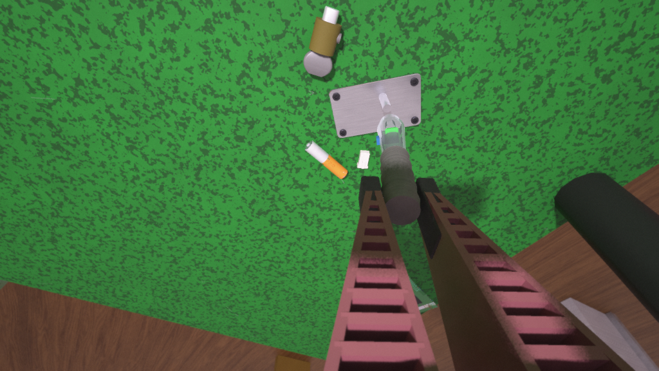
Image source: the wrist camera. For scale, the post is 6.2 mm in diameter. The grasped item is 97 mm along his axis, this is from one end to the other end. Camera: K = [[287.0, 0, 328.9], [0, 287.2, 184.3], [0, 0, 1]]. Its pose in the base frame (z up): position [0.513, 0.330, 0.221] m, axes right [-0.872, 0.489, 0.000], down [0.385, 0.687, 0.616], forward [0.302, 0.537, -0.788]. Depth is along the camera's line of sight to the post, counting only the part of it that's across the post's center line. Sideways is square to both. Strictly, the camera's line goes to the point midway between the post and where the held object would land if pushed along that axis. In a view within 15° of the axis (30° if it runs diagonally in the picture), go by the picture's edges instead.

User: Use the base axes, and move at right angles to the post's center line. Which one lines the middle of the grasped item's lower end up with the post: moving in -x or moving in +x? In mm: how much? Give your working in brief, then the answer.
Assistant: Move right ≈ 1.9 mm, along [-1.00, 0.06, 0.00]
Move away from the camera ≈ 0.0 mm, along [0.06, 1.00, 0.00]
x: 1.9 × -1.0 + 0.0 × 0.06 = -1.9 mm
So: 1.9 mm -x
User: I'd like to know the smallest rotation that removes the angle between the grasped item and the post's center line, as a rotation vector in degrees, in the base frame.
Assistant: [-10, -3, 0]
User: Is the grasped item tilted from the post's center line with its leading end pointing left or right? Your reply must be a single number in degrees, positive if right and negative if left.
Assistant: 4
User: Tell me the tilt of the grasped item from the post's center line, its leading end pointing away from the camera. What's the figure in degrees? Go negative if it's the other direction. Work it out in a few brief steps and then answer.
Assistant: Leading end at (390, 124)
50 mm back along its center line: (394, 156)
If it were straight, that would be at (406, 167)
The difference has a component of 13.8 px toward the camera
At about 1.59 px/mm, that's 13.8 / 1.59 = 8.7 mm
Its rear end leans asin(8.7 / 50) = 10° that way, so its leading end points away from the camera
So: 10
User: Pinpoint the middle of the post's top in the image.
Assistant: (387, 108)
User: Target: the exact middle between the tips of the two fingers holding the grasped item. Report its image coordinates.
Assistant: (395, 188)
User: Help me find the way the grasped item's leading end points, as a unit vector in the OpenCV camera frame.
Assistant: [0.14, -0.51, 0.85]
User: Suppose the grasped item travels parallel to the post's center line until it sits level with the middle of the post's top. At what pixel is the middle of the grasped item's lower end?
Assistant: (384, 109)
